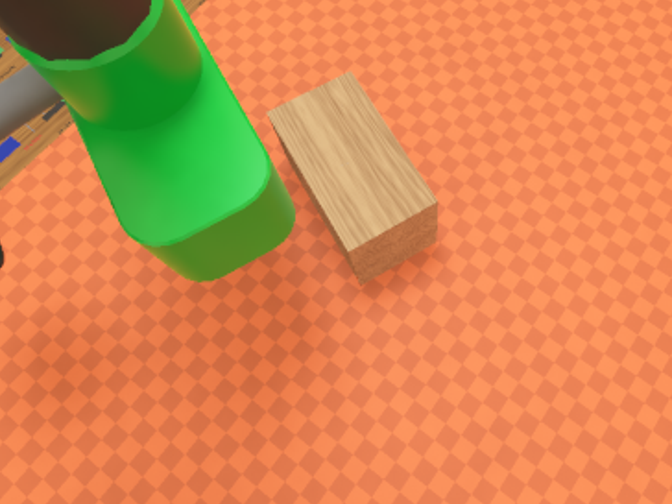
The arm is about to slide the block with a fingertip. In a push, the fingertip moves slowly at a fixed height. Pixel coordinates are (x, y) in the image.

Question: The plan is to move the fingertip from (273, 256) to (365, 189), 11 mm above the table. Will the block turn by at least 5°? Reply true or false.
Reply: false
